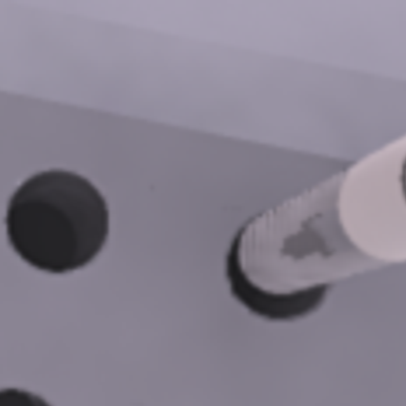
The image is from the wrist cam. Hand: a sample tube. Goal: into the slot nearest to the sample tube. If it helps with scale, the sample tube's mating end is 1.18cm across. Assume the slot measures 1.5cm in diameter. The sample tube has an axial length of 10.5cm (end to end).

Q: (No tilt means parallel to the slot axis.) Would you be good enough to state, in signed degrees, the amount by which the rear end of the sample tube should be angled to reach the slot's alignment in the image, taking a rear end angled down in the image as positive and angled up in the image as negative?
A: +2°
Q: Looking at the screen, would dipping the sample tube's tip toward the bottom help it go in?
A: No
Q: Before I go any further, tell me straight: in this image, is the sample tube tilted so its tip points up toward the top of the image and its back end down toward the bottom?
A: No
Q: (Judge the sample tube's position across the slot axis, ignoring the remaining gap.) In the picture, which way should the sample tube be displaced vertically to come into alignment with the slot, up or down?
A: Down
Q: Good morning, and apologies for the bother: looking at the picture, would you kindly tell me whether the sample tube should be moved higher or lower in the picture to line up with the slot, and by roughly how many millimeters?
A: Lower, by 2 mm
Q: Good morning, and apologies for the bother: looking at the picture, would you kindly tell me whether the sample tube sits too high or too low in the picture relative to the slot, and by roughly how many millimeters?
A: Too high, by 2 mm
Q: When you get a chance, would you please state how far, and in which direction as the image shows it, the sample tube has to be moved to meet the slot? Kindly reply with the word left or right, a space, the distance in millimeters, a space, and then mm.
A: right 1 mm
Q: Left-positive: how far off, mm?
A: 1 mm
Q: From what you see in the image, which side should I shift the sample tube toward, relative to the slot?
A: The right
